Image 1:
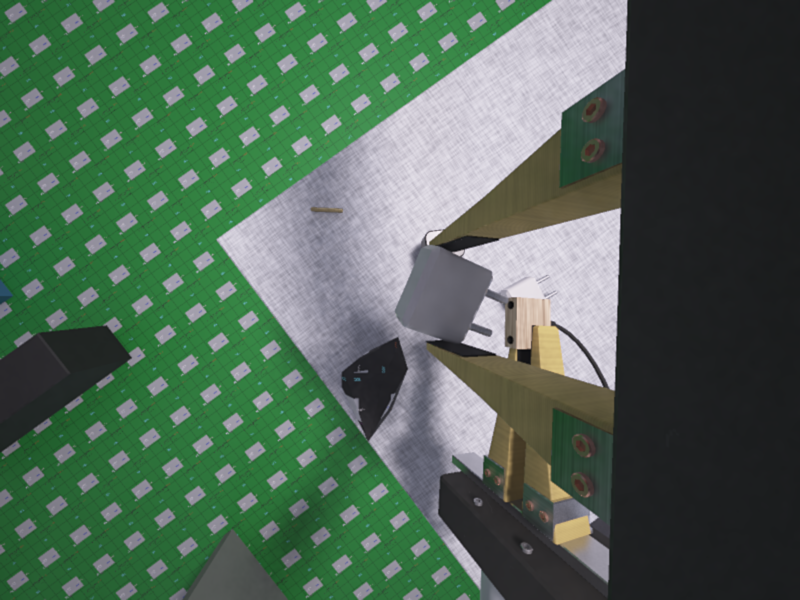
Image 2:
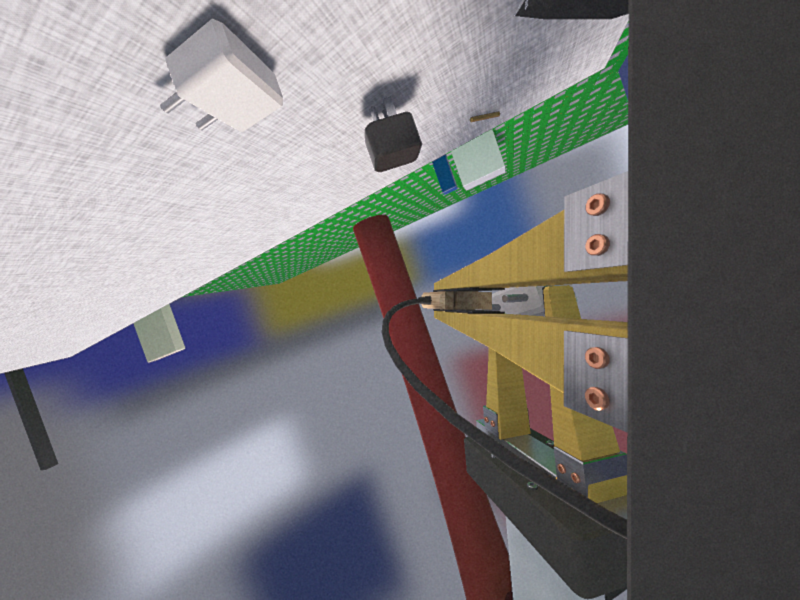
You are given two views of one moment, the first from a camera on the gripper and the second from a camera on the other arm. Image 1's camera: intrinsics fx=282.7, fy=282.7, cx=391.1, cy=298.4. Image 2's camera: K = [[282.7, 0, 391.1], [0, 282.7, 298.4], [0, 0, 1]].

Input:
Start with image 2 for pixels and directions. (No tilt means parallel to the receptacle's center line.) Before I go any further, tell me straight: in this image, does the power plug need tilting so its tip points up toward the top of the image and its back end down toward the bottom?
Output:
Yes

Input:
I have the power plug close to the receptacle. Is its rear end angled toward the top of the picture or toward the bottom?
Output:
Top

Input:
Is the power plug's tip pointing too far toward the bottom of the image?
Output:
Yes

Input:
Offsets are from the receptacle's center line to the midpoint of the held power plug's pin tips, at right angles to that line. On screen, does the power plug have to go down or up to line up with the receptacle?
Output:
Up

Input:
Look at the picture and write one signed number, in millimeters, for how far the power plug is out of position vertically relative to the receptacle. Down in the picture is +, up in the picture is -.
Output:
+2 mm

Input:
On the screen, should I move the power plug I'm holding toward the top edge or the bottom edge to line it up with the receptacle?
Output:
top

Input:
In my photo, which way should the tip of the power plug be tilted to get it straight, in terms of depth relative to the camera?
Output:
Away from the camera

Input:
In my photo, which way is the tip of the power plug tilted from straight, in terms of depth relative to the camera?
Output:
Toward the camera

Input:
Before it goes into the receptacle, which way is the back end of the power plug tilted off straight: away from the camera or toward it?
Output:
The back end is tilted 16° away from the camera.

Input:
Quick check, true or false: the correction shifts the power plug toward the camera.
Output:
True

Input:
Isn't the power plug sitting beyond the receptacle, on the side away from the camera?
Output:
Yes
